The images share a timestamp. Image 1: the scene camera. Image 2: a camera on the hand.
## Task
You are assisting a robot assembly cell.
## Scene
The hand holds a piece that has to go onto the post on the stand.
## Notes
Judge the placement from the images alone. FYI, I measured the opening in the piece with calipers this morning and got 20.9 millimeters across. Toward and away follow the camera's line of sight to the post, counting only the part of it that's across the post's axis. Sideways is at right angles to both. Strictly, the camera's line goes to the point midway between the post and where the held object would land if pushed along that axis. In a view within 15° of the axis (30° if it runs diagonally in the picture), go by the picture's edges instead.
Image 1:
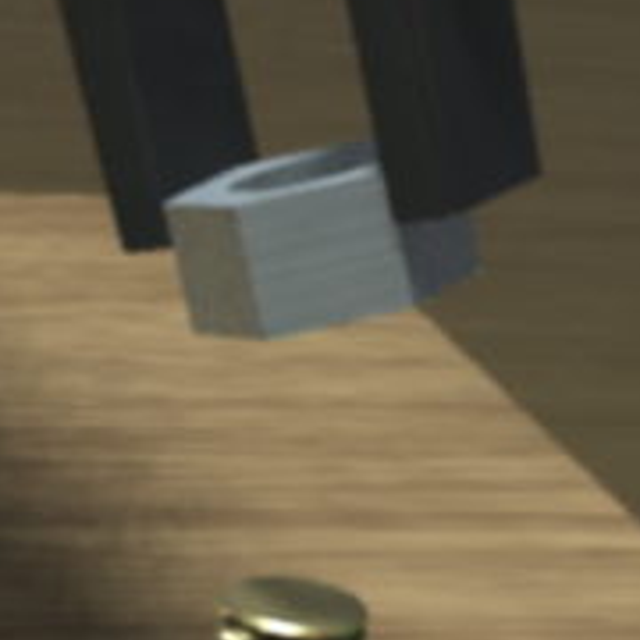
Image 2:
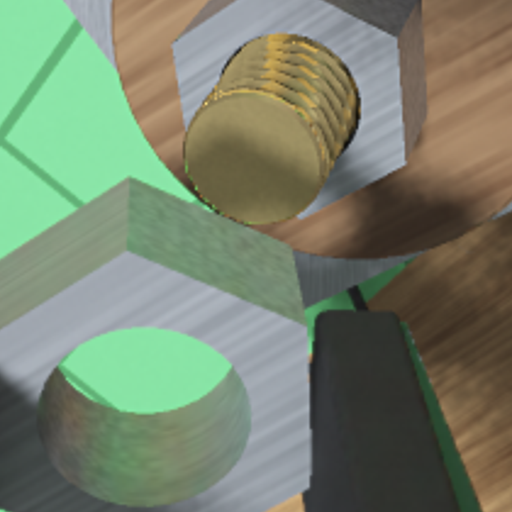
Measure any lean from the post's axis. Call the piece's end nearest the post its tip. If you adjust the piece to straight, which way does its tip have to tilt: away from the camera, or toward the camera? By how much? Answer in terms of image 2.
Toward the camera, 14 degrees
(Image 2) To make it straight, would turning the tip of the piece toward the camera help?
Yes
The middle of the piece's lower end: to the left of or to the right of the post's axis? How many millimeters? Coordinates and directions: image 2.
0.1 mm right
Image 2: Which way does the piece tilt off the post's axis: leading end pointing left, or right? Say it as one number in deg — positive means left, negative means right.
15
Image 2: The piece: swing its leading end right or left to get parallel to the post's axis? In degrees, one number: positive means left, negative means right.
-15
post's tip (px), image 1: (296, 601)
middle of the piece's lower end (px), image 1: (336, 302)
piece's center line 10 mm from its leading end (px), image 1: (320, 225)
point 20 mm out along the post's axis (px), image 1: (315, 456)
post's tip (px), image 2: (251, 162)
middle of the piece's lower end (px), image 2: (144, 332)
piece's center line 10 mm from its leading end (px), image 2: (144, 382)
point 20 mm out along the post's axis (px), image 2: (203, 238)
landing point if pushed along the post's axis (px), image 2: (251, 163)
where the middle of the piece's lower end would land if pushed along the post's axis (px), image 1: (296, 601)
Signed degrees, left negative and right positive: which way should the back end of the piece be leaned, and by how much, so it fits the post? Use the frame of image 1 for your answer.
+20°
